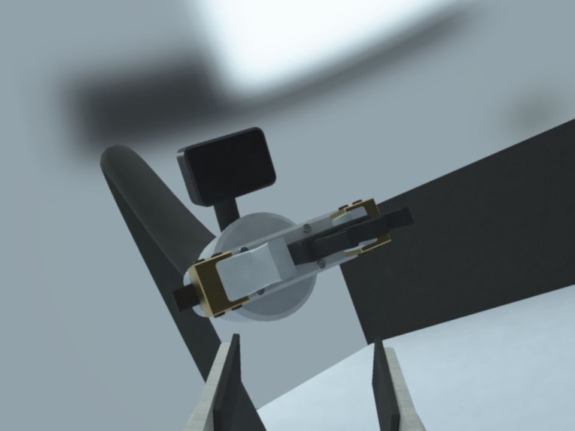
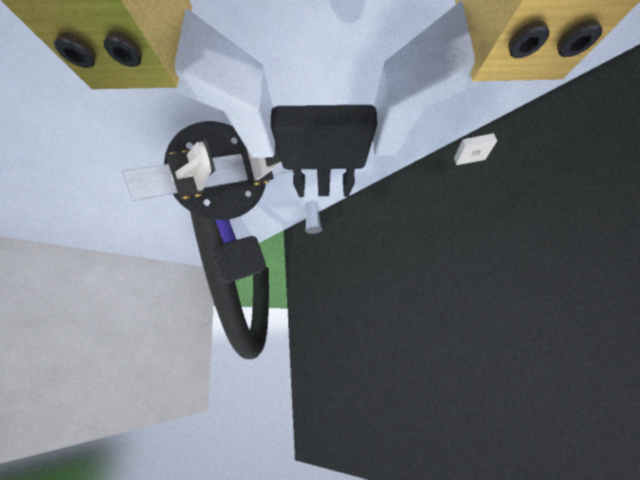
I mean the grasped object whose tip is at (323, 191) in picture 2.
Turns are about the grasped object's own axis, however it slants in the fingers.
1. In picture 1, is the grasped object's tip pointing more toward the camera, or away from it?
toward
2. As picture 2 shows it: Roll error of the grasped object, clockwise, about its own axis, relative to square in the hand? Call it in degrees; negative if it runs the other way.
0
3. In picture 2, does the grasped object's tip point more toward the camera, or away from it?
away
